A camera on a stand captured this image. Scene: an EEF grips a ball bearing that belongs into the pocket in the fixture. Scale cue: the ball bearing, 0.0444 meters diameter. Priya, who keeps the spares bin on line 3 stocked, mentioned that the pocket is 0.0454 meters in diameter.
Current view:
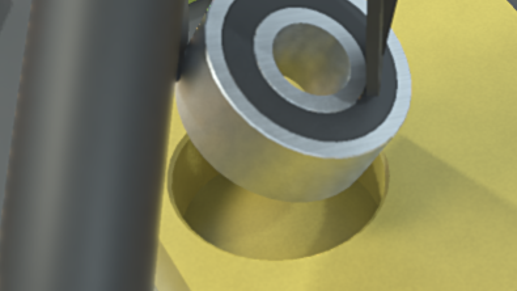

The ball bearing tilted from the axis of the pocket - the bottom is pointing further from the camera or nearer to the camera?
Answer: further

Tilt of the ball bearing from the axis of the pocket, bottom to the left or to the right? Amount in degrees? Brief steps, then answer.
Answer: Bottom at [277, 107]
10 mm back along its center line: [295, 82]
If it were straight, that would be at [275, 72]
The difference has a component of 19.5 px to the right
At about 4.95 px/mm, that's 19.5 / 4.95 = 3.9 mm
Its tail end leans asin(3.9 / 10) = 23° that way, so its bottom points to the left
Final answer: left, 23°

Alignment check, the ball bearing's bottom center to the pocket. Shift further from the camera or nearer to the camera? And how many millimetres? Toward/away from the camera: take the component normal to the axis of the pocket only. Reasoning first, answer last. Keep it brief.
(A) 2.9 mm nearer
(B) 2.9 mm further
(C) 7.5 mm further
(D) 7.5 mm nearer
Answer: Bottom at [277, 107], pocket at [278, 174]
Gap along the axis ≈ 12.3 mm
Pushed straight in, it lands at [280, 148]
Its miss has a component of 26.0 px further from the camera
Scale that way ≈ 3.47 px/mm
Offset = 26.0 / 3.47 = 7.5 mm
Final answer: D

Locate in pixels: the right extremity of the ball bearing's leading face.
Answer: [373, 124]

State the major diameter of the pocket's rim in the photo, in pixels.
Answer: 214 px

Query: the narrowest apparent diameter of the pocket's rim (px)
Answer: 158 px

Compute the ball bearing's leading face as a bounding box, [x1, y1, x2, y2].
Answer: [174, 17, 373, 201]

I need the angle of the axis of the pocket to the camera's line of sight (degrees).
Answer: 42°

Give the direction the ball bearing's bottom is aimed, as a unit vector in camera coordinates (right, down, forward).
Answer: [-0.45, 0.40, 0.80]
